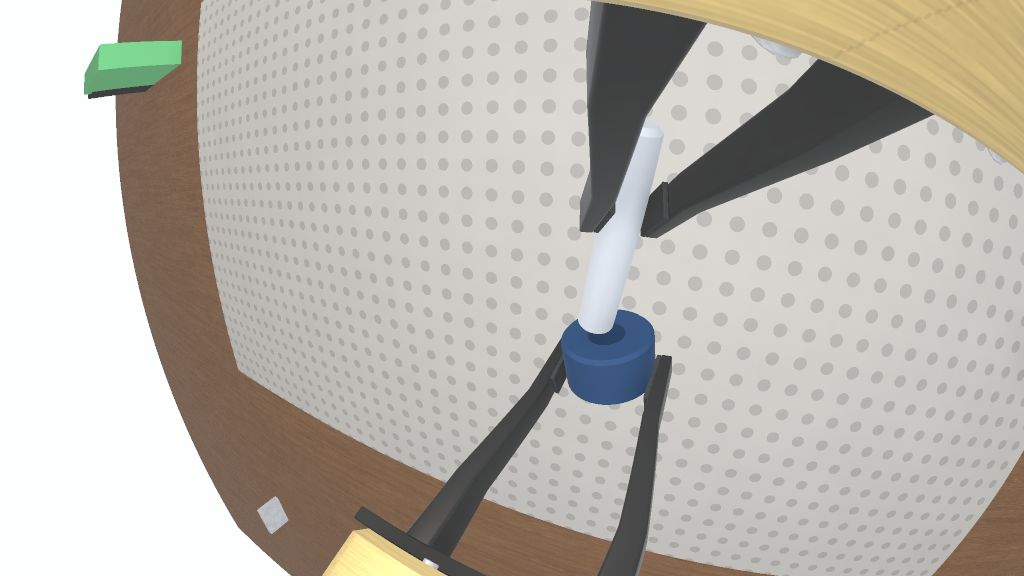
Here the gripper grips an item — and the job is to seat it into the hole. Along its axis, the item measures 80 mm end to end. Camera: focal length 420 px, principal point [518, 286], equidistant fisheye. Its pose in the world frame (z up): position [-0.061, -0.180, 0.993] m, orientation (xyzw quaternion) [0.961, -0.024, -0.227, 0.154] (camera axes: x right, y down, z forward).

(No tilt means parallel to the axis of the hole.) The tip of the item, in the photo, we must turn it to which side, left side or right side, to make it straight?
right

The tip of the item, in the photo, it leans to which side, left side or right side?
left

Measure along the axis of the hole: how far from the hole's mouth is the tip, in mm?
5.1 mm

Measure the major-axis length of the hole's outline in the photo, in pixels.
38 px

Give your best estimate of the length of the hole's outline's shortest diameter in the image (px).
22 px

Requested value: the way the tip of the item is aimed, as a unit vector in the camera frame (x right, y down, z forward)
[-0.06, 0.75, 0.65]

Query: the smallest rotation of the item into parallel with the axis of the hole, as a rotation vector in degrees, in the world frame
[-7, -4, 19]

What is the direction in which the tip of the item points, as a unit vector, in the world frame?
[-0.33, -0.90, -0.30]

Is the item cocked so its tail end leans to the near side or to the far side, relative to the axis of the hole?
near side

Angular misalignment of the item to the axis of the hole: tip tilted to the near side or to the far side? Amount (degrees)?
far side, 13 degrees

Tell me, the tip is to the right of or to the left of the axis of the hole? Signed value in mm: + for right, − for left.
-4.1

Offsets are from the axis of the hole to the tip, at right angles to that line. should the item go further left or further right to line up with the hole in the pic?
further right

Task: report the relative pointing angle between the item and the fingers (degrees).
42 degrees

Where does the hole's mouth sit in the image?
[606, 333]

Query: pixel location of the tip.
[594, 324]

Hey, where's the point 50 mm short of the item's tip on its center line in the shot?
[622, 212]

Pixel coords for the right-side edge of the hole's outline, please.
[625, 331]

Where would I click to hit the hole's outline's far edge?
[605, 323]

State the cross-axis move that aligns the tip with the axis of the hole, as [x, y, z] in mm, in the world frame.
[3.9, 0.3, -1.4]

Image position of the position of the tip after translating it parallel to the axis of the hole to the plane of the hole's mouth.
[596, 335]
